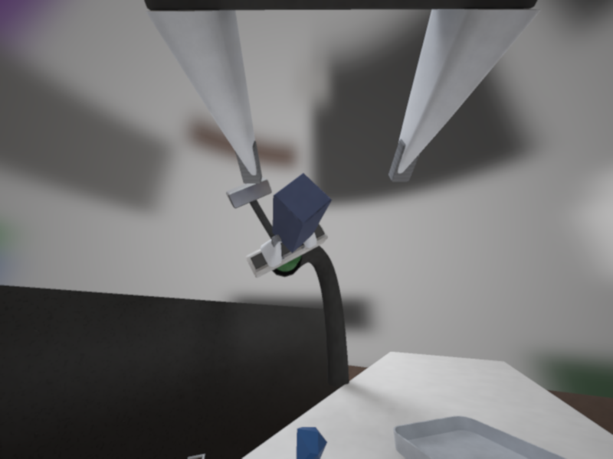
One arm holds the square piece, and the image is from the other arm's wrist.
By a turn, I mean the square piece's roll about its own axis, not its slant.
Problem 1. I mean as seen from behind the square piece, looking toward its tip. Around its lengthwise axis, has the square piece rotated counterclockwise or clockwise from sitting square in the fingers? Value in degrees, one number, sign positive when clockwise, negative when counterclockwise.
15
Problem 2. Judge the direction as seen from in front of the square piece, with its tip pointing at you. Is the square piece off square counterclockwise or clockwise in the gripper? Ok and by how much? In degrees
Counterclockwise, 15°
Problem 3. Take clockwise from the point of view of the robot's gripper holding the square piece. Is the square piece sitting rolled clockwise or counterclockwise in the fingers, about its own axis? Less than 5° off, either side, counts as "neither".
Clockwise
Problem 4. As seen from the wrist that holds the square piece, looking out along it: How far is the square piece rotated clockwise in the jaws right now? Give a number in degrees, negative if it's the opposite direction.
15
